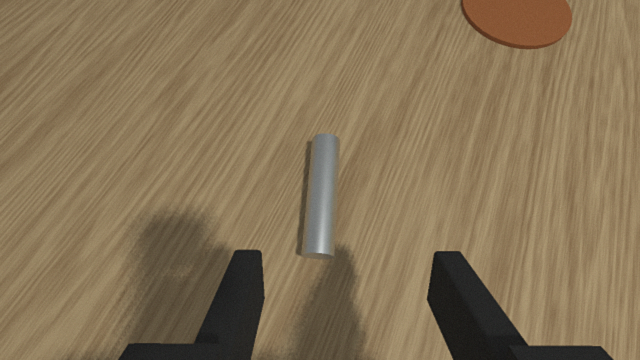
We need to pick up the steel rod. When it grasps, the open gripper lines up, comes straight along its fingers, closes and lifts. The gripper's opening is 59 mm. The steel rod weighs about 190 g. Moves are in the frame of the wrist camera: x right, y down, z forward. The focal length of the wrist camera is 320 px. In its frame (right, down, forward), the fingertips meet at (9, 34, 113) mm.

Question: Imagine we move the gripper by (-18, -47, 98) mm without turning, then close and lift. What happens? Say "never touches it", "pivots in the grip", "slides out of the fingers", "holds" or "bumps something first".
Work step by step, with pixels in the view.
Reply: Open fingertips: (262, 160) and (351, 160)
Their height above the table: 14 mm
Way in: clear.
The fingers overlap it by 19 mm from their tips.
Width at the pads: 19 mm
Once gripped, the pads press on it about 5° from head-on.
Weight: about 190 g
Center of mass: (322, 194)
The pads can hold that.
Answer: holds

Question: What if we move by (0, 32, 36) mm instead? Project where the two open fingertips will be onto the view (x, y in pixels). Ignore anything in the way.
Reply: (277, 321) and (403, 322)

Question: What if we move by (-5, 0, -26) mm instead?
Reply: (228, 304) and (443, 305)
